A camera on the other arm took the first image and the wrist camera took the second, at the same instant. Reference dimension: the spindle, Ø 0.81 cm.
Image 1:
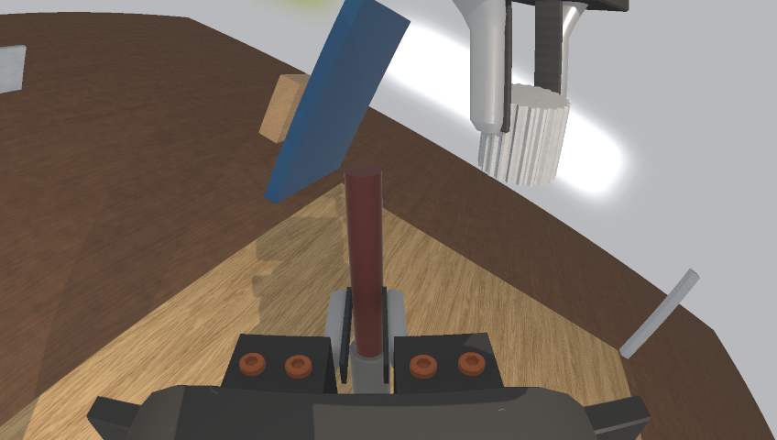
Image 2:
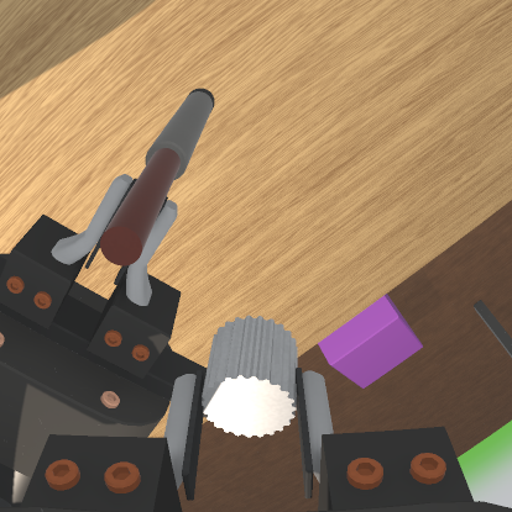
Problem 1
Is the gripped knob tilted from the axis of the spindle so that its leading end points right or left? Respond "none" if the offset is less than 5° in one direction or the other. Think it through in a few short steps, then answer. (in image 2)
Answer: Leading end at (254, 348)
10 mm back along its center line: (250, 385)
If it were straight, that would be at (254, 381)
The difference has a component of 2.3 px left
At about 5.41 px/mm, that's 2.3 / 5.41 = 0.4 mm
Its tail end leans asin(0.4 / 10) = 2° that way, so its leading end points right
Final answer: none

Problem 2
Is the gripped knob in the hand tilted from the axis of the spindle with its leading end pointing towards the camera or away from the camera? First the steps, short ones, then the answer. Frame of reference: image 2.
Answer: Leading end at (254, 348)
10 mm back along its center line: (250, 385)
If it were straight, that would be at (254, 381)
The difference has a component of 5.3 px away from the camera
At about 4.19 px/mm, that's 5.3 / 4.19 = 1.3 mm
Its tail end leans asin(1.3 / 10) = 7° that way, so its leading end points towards the camera
Final answer: Towards

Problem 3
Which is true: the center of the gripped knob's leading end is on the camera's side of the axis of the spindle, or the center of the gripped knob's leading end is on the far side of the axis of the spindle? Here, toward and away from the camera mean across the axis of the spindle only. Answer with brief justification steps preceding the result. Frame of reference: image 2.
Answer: Image 2: leading end at (254, 348), spindle at (121, 246)
Image 1: leading end at (517, 166), spindle at (362, 170)
Let g be the gap along the axis, d the offset away from image 2's camera, and s the offset to the right in image 2
s ≈ 29.0 mm
In image 2 it looks 6.0 mm out along the axis: 0.49 g + 0.83 d - 0.25 s = 6.0
In image 1 it looks 0.2 mm out along the axis: 0.94 g - 0.33 d + 0.1 s = 0.2
Solving: g = 2.3 mm, d = 14.6 mm
Final answer: Far side

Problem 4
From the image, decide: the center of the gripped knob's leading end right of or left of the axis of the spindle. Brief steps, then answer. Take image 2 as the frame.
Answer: Leading end at (254, 348), spindle at (121, 246)
Gap along the axis ≈ 2.3 mm
Pushed straight on, it lands at (254, 341)
Its miss has a component of 151.4 px right
Scale that way ≈ 5.22 px/mm
Offset = 151.4 / 5.22 = 29.0 mm
Final answer: Right
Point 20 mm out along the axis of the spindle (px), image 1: (360, 76)
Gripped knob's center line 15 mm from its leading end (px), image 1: (527, 98)
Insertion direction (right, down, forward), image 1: [0.01, 0.89, 0.45]
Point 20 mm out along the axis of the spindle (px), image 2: (92, 304)
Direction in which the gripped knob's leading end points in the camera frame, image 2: [0.03, -0.60, 0.80]
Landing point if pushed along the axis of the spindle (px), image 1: (515, 176)
